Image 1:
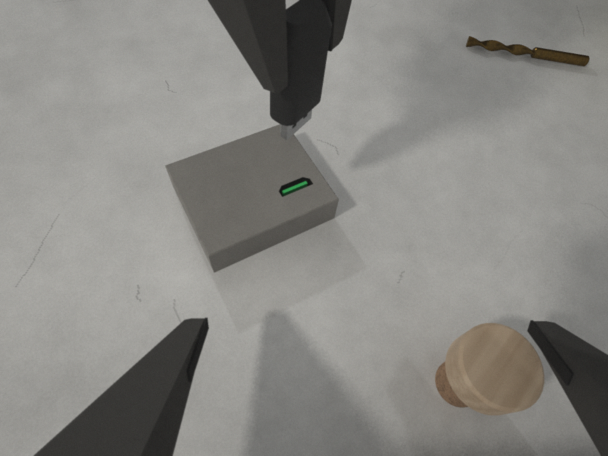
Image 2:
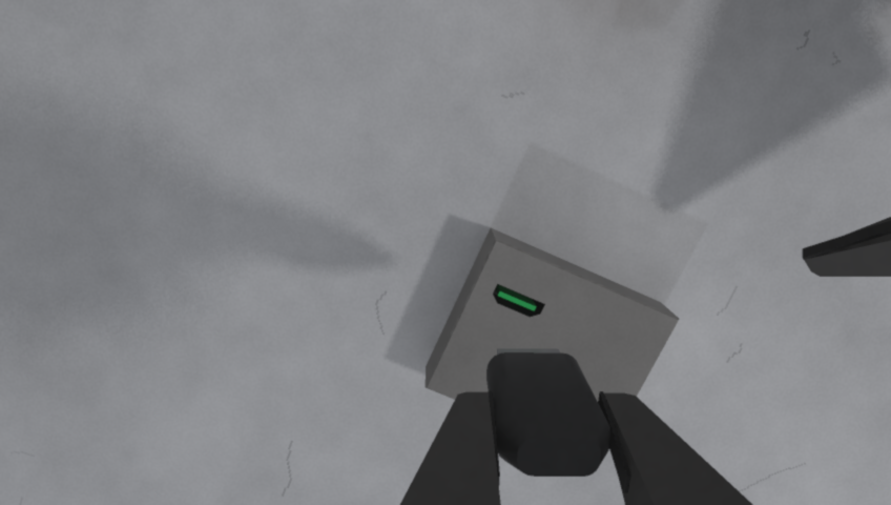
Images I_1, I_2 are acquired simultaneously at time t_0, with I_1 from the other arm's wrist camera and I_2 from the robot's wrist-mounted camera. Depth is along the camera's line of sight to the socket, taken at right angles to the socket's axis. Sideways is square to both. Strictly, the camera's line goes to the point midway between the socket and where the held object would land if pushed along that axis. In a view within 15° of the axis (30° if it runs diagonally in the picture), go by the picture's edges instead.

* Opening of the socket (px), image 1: [295, 185]
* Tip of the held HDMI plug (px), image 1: [294, 126]
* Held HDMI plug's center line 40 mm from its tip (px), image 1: [302, 18]
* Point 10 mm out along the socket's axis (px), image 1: [296, 171]
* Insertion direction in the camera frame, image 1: [-0.06, 0.49, 0.87]
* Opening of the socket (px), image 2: [517, 302]
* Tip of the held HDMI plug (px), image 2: [527, 357]
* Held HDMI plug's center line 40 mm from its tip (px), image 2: [556, 449]
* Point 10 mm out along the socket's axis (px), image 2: [522, 313]
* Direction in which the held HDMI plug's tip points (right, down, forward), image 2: [0.01, -0.22, 0.98]
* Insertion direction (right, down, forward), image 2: [-0.02, -0.23, 0.97]
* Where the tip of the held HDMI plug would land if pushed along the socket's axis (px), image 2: [511, 313]
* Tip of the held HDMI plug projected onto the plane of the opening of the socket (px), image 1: [291, 179]
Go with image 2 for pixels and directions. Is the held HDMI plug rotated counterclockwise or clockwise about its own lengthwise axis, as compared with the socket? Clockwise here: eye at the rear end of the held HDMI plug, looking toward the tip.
Counterclockwise
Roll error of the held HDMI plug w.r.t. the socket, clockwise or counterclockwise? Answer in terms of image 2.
Counterclockwise
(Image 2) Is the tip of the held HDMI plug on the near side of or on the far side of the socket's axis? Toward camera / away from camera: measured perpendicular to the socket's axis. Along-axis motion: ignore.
Far side
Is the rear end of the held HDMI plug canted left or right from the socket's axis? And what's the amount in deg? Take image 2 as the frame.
Left, 1°
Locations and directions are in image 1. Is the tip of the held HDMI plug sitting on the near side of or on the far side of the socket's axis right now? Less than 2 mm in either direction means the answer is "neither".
Far side
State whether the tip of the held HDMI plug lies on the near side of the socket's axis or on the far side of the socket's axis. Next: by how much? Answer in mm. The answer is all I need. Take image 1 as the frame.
Far side, 3 mm
